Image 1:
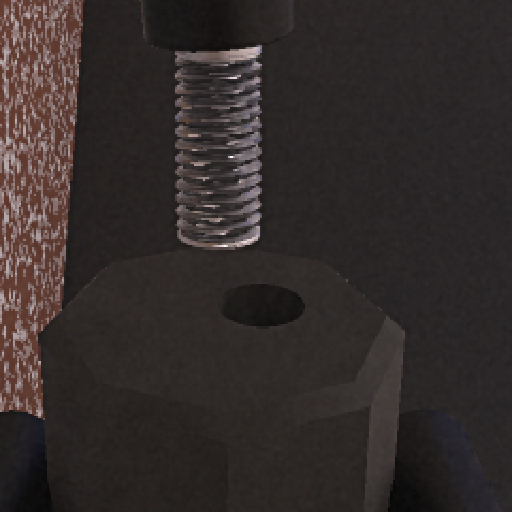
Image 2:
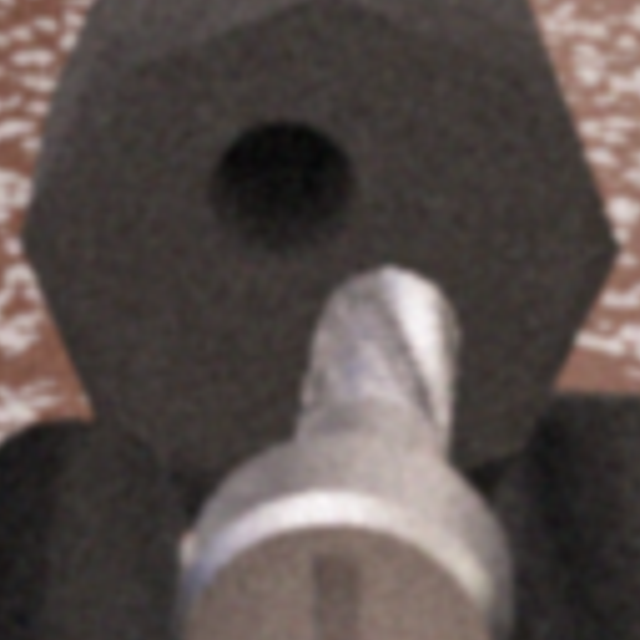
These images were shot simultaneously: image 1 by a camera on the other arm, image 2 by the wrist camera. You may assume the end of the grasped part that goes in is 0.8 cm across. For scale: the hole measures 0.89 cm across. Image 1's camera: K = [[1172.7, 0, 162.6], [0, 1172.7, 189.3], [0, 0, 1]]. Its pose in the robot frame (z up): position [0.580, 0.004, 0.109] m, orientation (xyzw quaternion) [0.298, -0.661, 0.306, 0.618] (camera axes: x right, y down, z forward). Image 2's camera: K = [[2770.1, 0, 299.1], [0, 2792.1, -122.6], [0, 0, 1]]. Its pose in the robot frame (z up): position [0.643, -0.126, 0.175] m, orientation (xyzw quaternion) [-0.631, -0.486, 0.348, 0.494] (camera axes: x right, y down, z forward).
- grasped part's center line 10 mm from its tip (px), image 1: x=218, y=133
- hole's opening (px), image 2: x=283, y=191
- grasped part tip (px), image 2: x=388, y=333
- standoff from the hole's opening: 10.6 mm
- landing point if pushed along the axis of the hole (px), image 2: x=379, y=264
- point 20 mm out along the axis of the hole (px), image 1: x=265, y=120
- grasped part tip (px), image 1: x=218, y=236
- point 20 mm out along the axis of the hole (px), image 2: x=288, y=320
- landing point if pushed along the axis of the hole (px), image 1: x=218, y=334
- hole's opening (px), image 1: x=260, y=304
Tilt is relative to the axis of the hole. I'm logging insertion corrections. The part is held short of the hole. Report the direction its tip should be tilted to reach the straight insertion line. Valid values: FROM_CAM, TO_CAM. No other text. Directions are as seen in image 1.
FROM_CAM
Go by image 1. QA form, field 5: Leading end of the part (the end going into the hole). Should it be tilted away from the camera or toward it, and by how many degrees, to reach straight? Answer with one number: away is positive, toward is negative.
6°
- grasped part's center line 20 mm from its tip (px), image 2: x=363, y=492
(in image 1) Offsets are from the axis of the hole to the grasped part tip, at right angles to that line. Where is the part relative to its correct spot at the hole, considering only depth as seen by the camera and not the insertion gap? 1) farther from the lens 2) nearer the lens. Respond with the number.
2
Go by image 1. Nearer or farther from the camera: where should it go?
farther
